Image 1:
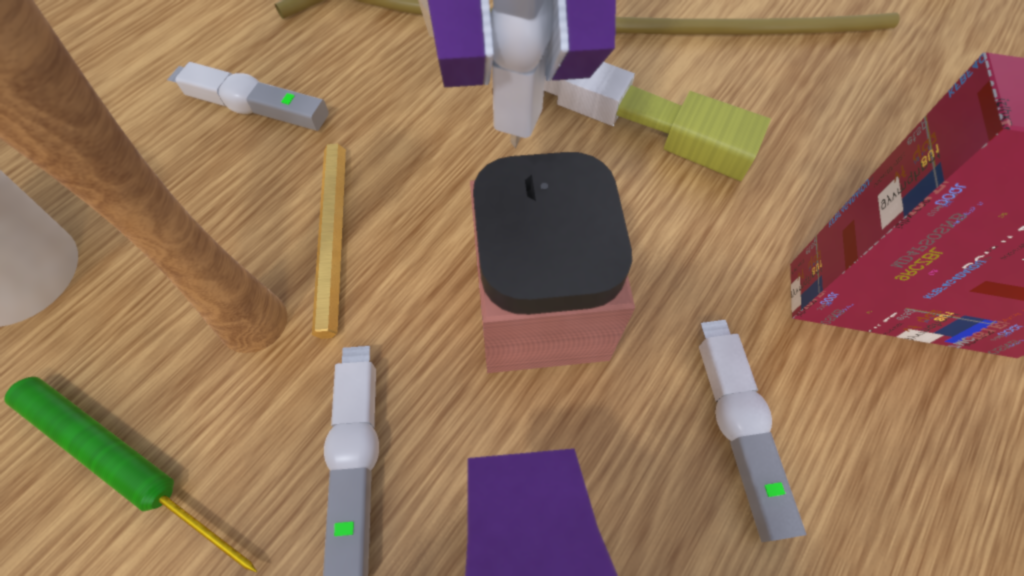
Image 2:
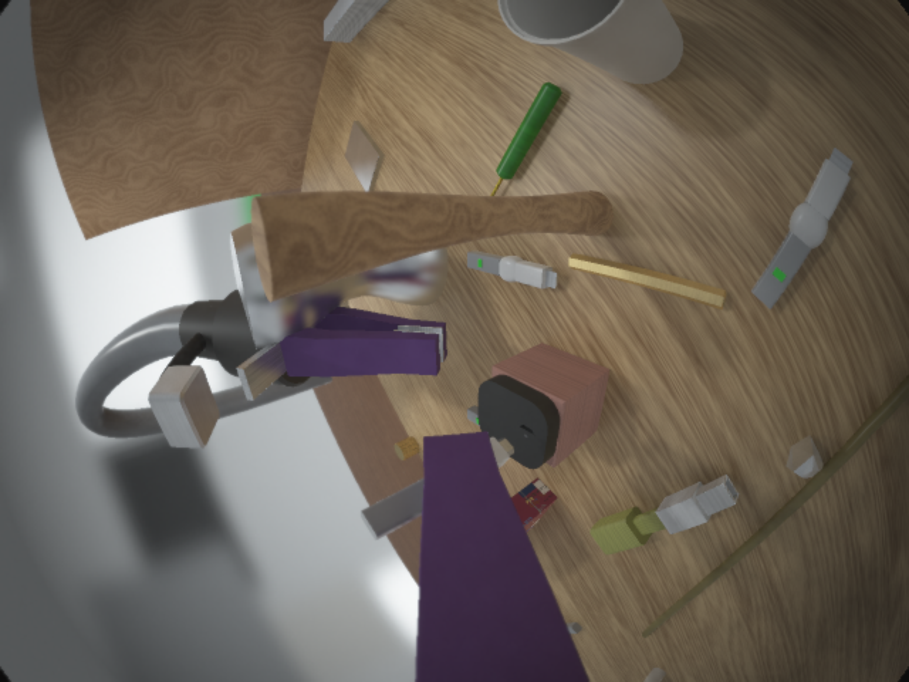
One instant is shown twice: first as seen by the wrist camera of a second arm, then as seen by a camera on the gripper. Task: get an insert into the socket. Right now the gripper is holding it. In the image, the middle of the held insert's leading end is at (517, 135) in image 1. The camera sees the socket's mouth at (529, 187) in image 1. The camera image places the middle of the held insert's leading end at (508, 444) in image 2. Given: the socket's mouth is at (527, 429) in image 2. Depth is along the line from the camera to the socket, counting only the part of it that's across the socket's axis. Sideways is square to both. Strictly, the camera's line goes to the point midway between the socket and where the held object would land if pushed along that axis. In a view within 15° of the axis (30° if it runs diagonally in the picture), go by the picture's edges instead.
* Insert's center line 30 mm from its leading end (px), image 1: (520, 32)
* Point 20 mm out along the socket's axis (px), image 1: (533, 136)
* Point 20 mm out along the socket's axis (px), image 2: (495, 449)
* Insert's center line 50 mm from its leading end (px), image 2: (406, 505)
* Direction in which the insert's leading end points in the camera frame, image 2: [0.78, -0.28, 0.56]
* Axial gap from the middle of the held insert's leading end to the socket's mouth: 16 mm
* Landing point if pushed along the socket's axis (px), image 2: (534, 427)
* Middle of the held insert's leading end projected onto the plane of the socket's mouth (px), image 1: (516, 177)

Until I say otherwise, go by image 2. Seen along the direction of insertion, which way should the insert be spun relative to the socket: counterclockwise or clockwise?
It should be spun counterclockwise.

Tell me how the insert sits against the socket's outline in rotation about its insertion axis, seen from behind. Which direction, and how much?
Clockwise, 26 degrees

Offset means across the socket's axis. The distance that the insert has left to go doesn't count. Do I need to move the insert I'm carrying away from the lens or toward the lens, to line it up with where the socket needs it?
I need to move it away from the lens.

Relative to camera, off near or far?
Near

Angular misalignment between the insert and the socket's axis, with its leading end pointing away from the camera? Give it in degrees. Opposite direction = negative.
0

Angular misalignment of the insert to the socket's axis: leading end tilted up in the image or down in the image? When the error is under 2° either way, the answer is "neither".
neither
